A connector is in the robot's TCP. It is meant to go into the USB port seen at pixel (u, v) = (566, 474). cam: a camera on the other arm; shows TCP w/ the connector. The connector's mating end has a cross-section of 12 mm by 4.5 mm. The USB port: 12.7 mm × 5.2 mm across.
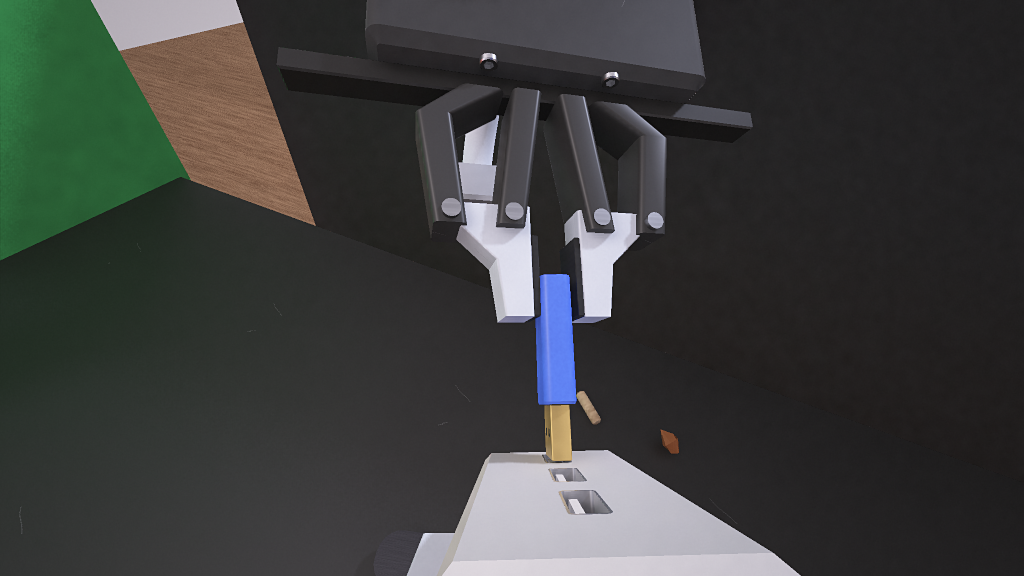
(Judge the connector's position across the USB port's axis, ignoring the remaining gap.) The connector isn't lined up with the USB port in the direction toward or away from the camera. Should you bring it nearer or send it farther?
Nearer
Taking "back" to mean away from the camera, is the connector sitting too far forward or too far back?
too far back
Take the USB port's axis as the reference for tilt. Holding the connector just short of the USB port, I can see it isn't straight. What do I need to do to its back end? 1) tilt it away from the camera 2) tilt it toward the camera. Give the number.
2
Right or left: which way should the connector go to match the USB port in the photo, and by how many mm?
Right, 1.4 mm
